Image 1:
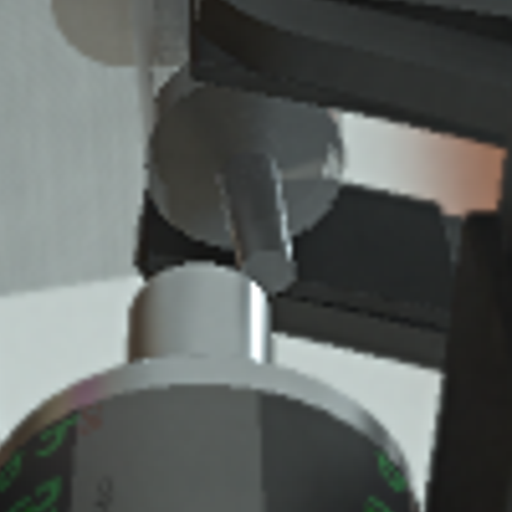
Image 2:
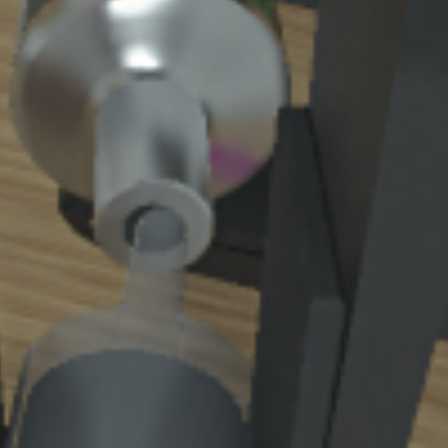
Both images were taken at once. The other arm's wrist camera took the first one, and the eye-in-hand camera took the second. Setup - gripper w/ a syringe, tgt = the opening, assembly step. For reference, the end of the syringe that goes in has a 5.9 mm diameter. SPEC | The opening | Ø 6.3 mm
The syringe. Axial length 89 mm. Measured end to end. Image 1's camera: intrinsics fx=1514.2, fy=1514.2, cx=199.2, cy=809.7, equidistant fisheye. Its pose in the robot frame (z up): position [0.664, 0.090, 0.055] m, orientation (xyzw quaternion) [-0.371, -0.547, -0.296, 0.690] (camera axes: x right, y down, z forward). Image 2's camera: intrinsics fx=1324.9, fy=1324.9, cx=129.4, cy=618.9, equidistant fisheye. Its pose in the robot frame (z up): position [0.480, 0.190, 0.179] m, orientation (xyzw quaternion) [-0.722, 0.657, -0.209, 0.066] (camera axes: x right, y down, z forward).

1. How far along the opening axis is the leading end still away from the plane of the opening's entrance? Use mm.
7.4 mm

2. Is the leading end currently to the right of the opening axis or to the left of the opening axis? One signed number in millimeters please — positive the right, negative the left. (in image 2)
+1.0

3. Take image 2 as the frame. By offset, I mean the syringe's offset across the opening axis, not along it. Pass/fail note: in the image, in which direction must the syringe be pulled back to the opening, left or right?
Left

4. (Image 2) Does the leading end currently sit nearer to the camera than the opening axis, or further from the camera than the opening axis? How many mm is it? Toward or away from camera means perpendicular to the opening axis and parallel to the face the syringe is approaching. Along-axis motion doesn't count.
nearer, 5.9 mm

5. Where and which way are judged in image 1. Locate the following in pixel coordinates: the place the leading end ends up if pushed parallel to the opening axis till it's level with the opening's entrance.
[270, 323]

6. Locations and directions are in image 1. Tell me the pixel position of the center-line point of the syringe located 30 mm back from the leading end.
[237, 127]

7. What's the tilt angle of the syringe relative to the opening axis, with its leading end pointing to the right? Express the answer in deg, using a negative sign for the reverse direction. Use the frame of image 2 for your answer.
+6

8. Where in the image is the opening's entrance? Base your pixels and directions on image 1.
[199, 318]

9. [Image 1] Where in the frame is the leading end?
[267, 272]

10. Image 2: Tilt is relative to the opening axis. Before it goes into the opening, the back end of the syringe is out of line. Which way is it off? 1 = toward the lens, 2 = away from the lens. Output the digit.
2

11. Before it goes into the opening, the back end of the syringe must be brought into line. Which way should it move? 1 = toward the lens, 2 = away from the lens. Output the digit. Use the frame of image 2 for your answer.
1

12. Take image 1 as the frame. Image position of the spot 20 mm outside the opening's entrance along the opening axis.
[199, 189]

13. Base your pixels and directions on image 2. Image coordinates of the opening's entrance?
[153, 229]

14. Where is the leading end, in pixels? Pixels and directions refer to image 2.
[163, 227]

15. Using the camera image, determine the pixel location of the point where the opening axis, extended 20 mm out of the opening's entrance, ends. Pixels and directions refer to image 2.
[156, 365]

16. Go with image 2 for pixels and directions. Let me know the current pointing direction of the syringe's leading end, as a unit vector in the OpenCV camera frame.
[0.11, -0.83, 0.54]

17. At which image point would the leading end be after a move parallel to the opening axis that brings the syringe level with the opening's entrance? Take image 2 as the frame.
[162, 181]

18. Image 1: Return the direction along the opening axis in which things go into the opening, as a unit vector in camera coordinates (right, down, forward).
[0.00, 0.84, -0.55]
